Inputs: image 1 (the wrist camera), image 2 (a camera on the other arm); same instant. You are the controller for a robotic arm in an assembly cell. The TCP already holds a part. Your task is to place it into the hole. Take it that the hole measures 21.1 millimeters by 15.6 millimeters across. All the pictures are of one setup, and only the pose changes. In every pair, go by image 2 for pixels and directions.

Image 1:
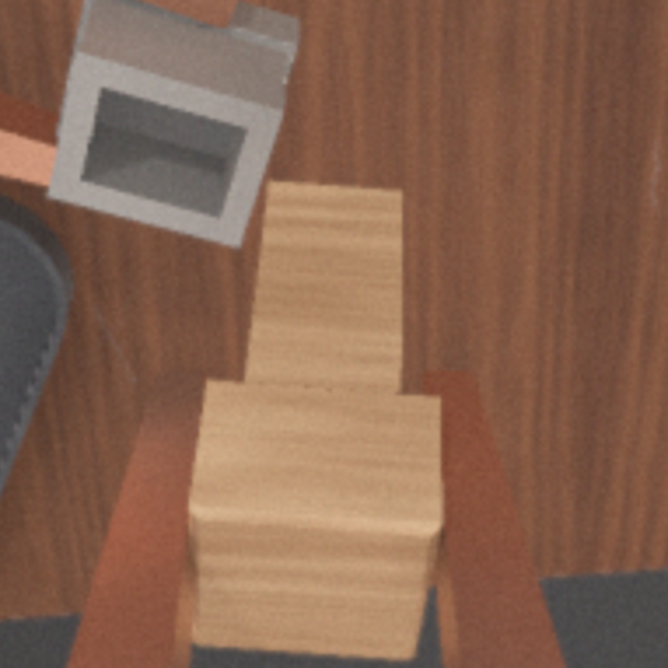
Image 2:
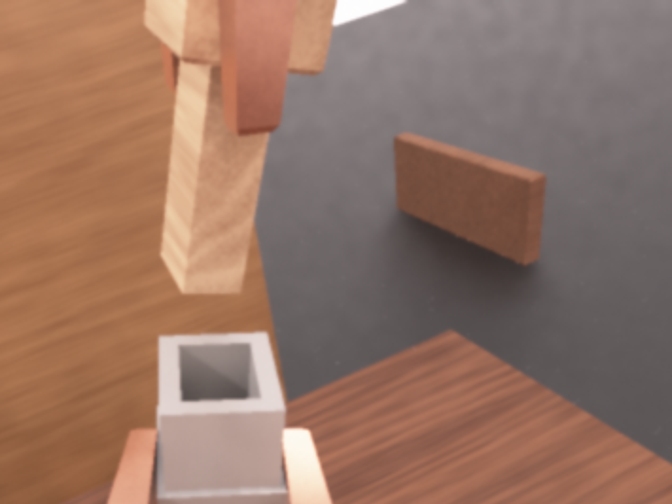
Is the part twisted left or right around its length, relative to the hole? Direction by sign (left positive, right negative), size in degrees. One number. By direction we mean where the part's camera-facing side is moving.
-14

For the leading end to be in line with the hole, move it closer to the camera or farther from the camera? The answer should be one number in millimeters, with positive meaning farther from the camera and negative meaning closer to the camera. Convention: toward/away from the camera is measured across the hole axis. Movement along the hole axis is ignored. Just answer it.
-24.8

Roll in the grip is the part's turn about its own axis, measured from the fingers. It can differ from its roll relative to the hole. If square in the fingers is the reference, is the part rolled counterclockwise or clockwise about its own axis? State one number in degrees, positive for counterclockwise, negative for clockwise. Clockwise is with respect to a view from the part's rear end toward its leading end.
-3
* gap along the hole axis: 9.6 mm

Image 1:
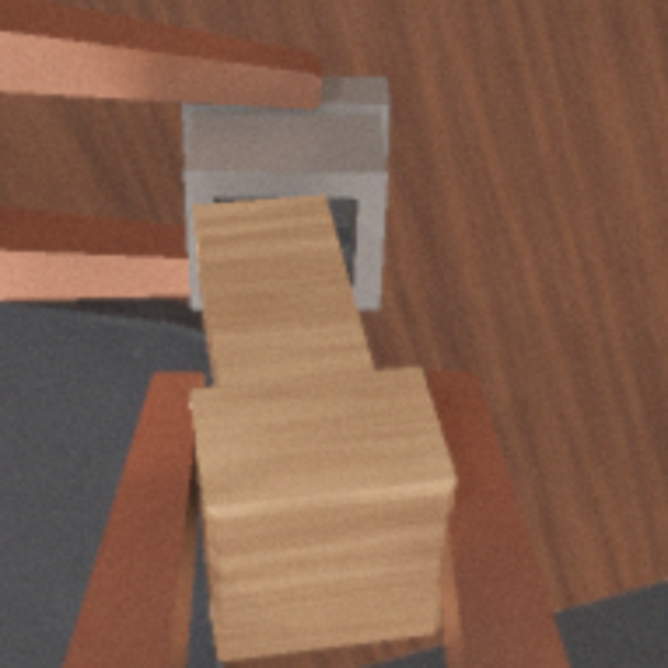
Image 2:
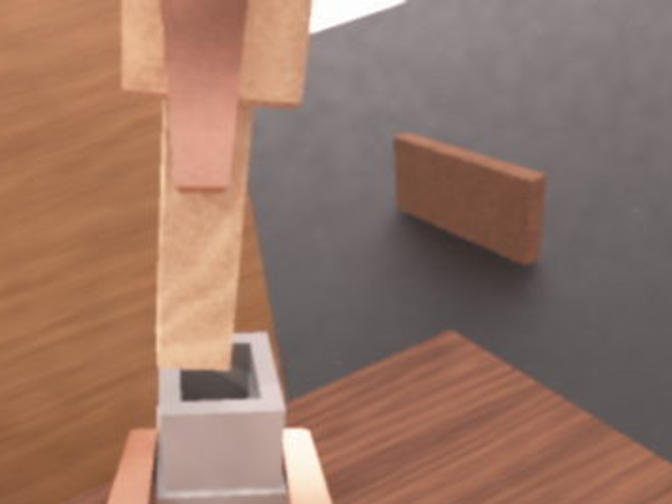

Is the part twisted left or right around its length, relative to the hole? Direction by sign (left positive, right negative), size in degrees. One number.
-1

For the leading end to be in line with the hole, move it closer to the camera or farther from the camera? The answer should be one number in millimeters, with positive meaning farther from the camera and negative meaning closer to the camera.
3.8

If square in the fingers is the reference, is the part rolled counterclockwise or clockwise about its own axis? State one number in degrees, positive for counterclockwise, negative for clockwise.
0
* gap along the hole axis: 7.4 mm

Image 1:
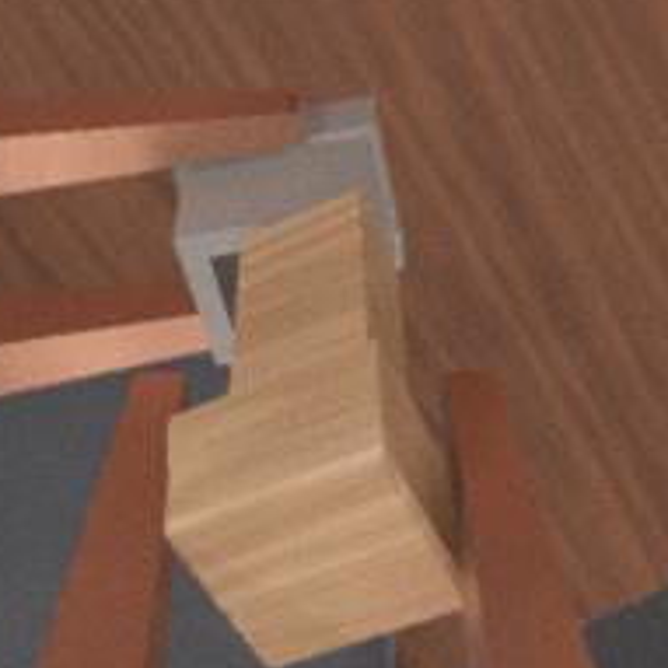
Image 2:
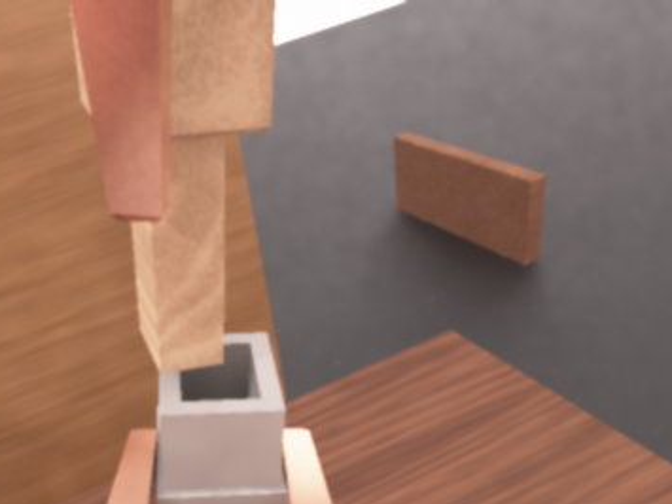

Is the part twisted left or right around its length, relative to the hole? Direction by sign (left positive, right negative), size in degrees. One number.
-13

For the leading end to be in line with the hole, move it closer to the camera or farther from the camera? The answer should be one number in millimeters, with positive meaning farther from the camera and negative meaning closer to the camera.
-5.8

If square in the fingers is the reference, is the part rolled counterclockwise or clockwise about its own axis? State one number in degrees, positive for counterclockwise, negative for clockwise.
26
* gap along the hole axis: 2.7 mm

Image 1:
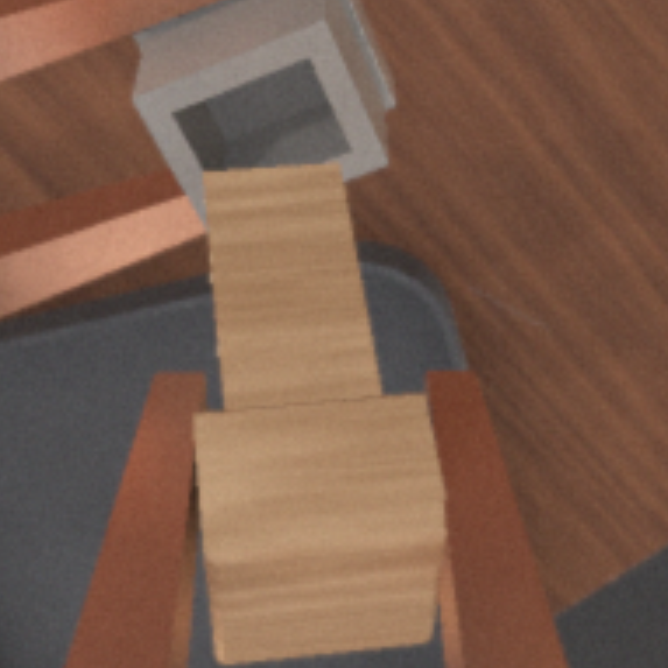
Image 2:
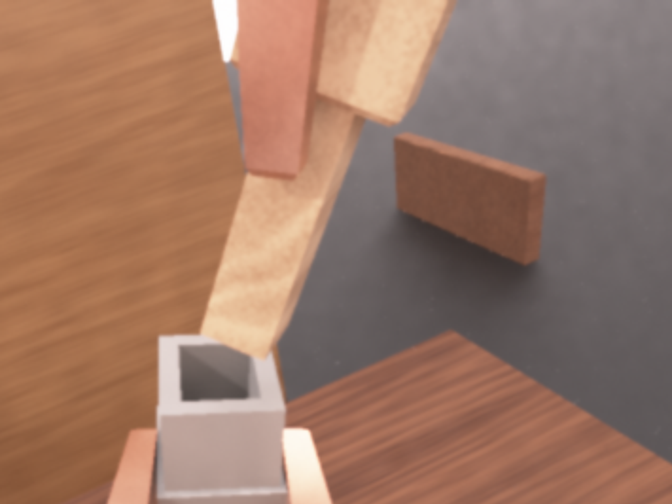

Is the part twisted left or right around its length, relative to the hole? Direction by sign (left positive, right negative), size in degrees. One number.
23

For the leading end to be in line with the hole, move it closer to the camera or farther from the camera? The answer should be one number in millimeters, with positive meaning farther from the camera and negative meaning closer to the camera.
0.3

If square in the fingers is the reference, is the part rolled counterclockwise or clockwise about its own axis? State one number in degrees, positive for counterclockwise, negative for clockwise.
-1
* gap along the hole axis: 9.8 mm

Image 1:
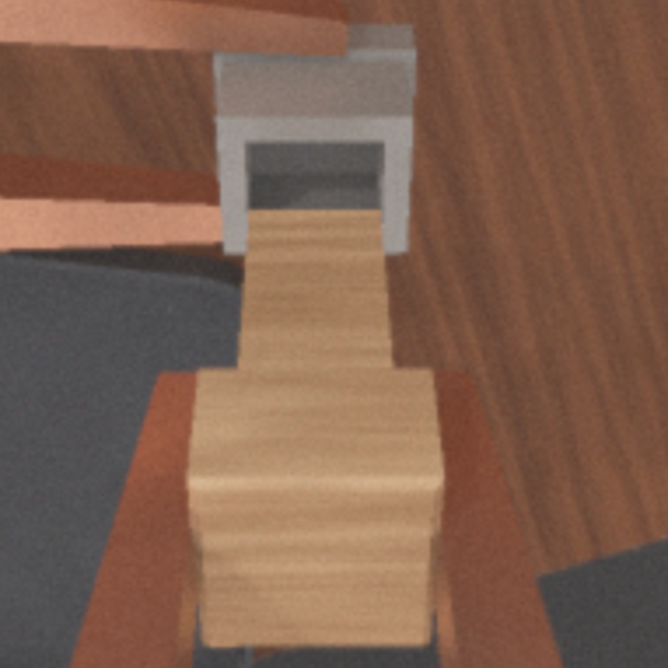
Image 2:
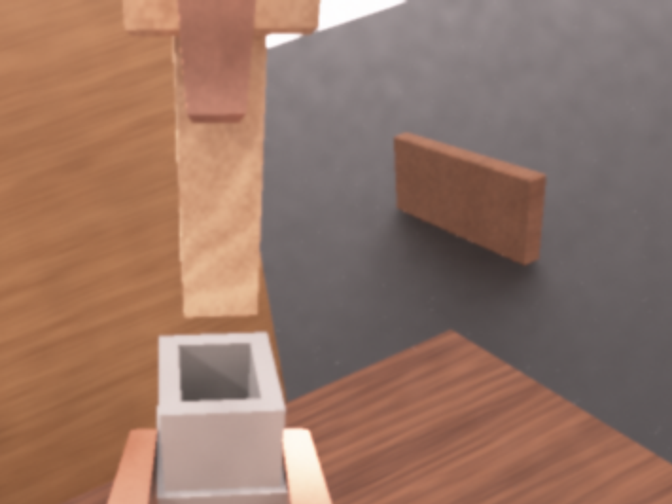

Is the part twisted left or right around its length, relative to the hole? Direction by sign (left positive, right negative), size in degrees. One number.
0

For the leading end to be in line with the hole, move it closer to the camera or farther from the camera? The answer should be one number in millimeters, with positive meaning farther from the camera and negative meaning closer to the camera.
0.0

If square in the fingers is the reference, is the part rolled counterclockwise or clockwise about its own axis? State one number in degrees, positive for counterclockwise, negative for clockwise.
0
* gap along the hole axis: 17.3 mm
